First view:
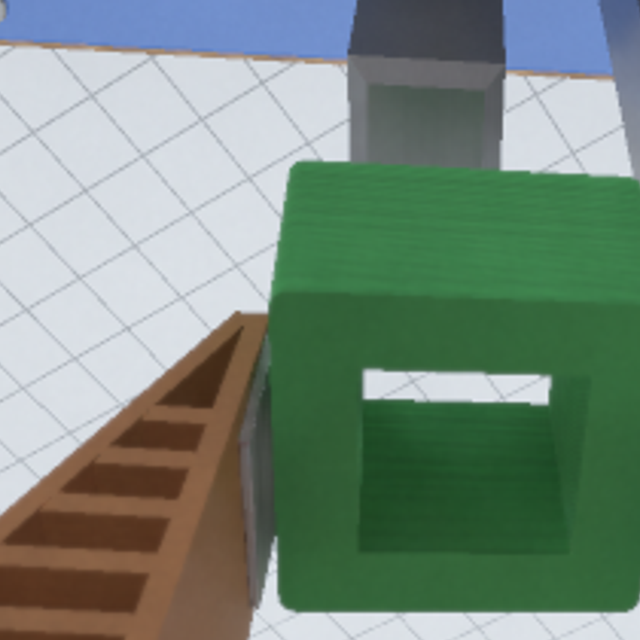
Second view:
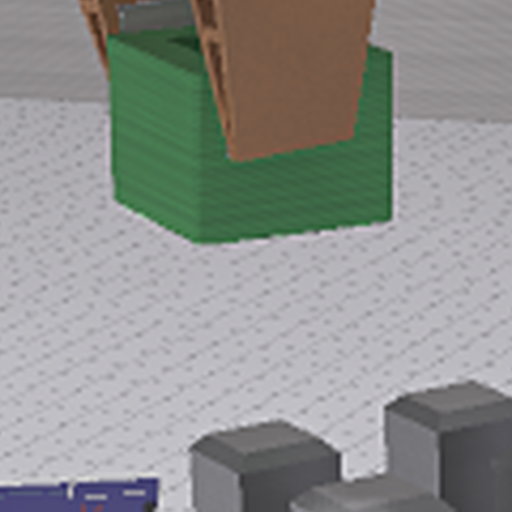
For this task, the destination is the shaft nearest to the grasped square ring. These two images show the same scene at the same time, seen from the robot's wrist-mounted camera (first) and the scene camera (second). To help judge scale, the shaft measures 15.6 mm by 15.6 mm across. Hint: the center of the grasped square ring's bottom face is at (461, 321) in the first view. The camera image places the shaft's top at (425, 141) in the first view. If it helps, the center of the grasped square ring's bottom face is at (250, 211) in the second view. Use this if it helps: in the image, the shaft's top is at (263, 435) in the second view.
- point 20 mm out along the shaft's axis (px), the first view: (419, 237)
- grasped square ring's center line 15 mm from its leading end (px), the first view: (467, 420)
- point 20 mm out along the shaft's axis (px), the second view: (253, 290)
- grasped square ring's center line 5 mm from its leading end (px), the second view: (250, 172)
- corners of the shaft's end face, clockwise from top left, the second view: (206, 433), (281, 418), (320, 438), (244, 453)
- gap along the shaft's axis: 31.4 mm
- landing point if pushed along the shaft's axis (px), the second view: (266, 444)
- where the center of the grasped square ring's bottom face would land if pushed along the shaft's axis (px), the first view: (463, 157)
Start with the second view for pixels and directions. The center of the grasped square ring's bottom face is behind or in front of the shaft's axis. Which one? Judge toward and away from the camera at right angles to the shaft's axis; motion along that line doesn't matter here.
in front
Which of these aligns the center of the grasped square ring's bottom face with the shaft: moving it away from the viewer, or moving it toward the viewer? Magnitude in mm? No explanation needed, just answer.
4.1 mm away
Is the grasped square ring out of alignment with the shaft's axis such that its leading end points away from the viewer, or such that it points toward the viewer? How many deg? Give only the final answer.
1° away
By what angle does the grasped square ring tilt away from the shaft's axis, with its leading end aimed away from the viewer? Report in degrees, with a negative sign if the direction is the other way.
+1
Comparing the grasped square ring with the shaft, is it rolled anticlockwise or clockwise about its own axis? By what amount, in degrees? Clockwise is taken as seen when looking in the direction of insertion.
1° clockwise
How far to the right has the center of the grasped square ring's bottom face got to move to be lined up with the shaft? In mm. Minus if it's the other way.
-0.3
